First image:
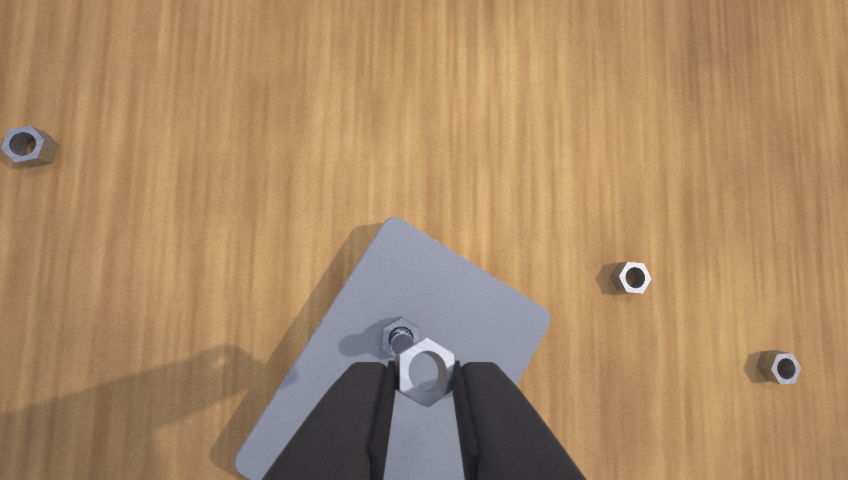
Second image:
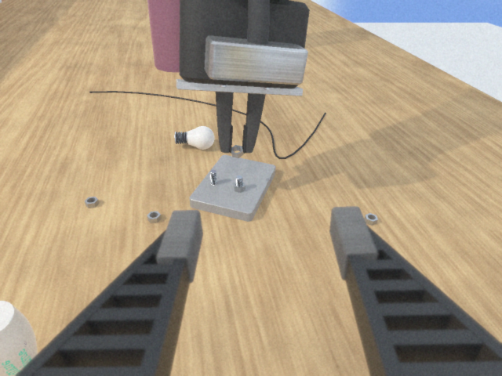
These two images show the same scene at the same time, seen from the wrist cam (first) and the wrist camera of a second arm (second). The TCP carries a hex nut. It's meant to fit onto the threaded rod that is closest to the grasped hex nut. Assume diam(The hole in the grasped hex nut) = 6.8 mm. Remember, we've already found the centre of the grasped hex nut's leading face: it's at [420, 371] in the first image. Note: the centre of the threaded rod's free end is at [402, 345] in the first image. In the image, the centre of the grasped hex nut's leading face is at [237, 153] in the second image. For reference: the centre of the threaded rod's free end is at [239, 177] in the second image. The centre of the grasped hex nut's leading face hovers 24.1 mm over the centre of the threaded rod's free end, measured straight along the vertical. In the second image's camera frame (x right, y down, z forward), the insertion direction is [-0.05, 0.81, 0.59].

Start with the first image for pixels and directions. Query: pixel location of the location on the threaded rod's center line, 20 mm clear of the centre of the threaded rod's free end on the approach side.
[407, 366]
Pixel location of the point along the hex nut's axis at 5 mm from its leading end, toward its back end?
[427, 371]
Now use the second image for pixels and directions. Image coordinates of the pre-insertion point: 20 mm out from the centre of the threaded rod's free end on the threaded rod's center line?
[239, 157]
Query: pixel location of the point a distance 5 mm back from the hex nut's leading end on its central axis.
[236, 149]
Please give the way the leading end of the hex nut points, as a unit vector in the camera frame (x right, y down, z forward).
[0.06, 0.59, 0.80]
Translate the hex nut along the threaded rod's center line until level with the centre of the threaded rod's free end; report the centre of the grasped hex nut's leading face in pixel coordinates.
[237, 177]
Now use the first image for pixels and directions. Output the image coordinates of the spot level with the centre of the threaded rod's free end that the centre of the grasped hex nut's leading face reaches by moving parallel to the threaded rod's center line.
[411, 345]
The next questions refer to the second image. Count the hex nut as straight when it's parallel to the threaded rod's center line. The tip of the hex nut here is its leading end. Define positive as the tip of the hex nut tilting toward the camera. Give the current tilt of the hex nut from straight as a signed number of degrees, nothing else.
-17
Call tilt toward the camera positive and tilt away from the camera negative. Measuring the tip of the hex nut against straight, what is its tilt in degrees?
-17°
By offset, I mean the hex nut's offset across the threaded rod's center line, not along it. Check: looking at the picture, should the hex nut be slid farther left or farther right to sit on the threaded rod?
Farther right
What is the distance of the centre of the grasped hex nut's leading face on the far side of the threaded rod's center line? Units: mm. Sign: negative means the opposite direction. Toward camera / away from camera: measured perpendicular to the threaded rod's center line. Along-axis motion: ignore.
-0.4
